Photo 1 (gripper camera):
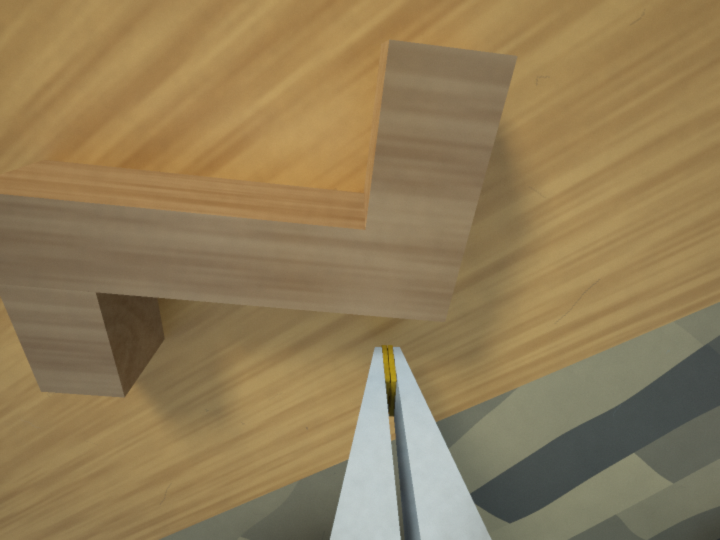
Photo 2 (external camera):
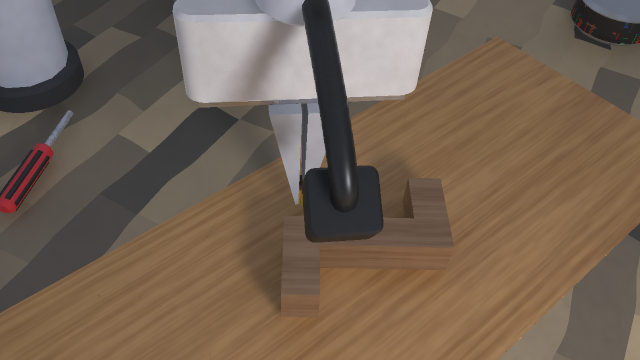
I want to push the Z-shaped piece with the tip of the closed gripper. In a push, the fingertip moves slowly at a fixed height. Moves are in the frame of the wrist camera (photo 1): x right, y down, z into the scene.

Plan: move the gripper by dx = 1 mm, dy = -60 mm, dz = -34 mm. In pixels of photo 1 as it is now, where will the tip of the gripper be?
(400, 158)

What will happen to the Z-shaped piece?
It slides, and turns counterclockwise by about 35° (seen from above).
